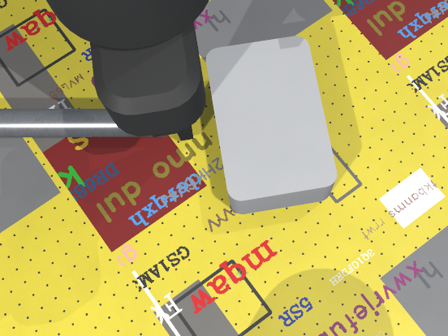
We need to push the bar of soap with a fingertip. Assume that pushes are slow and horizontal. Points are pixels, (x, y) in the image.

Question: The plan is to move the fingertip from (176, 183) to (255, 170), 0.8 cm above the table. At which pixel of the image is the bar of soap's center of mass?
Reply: (269, 125)

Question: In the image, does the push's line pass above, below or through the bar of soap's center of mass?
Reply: Below it

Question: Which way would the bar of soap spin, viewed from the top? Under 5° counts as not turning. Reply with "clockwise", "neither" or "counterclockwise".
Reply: counterclockwise
